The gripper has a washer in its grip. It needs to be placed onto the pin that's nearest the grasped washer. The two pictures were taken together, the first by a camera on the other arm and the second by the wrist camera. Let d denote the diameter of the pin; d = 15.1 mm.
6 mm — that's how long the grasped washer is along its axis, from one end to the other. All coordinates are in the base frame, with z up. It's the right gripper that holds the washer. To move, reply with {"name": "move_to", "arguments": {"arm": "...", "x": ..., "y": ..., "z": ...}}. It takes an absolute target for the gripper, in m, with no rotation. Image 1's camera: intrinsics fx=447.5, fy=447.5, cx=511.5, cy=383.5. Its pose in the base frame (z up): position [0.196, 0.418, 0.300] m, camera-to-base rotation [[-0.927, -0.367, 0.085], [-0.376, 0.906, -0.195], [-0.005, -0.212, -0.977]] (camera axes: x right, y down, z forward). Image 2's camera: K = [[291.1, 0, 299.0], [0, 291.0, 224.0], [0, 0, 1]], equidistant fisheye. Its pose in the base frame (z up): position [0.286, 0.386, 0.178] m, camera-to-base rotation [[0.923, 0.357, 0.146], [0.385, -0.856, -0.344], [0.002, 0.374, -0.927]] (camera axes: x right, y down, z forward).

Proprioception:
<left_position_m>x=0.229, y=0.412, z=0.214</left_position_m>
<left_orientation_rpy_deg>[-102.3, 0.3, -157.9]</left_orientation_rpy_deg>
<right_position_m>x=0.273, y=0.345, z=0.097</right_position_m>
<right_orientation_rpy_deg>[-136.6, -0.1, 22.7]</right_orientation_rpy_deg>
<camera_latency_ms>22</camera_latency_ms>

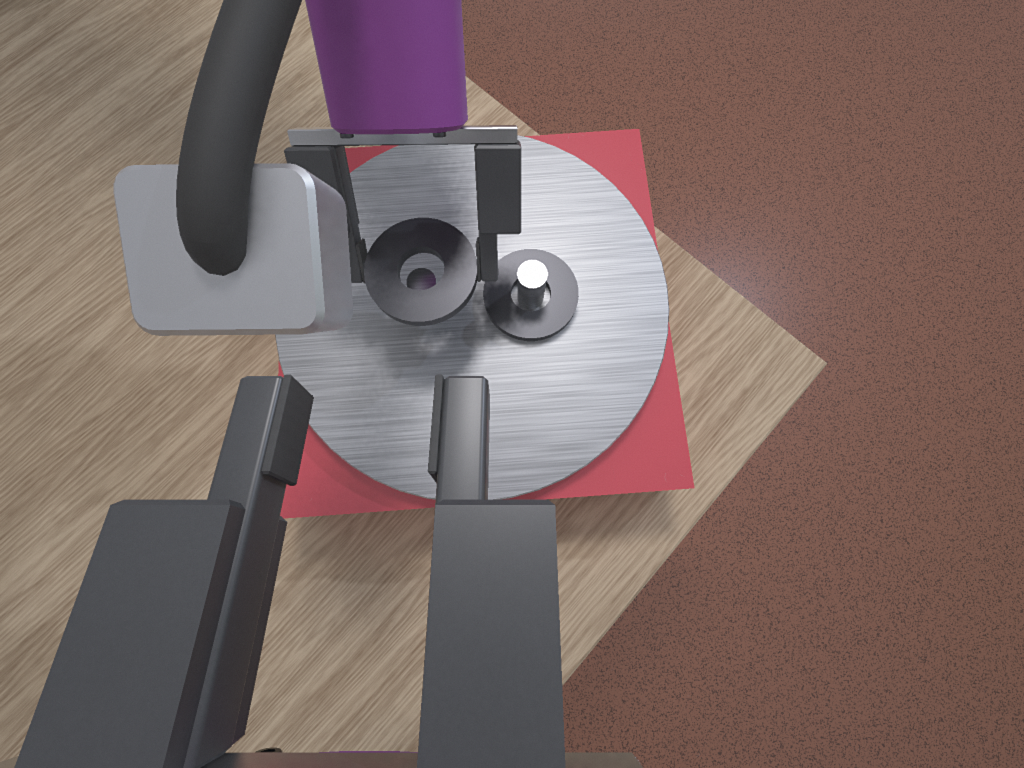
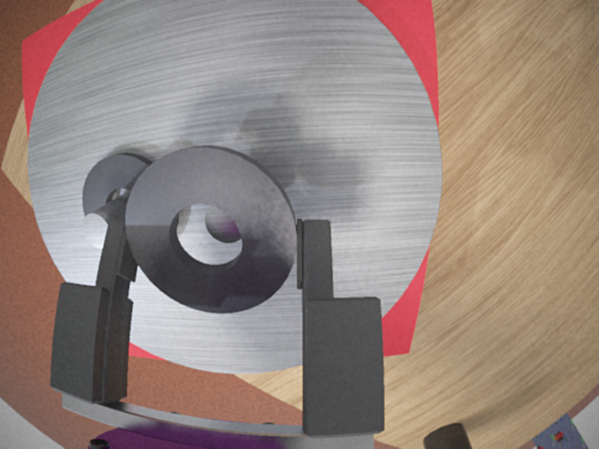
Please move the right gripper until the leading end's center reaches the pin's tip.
{"name": "move_to", "arguments": {"arm": "right", "x": 0.276, "y": 0.346, "z": 0.088}}
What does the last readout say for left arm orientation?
[-102.3, 0.3, -157.9]
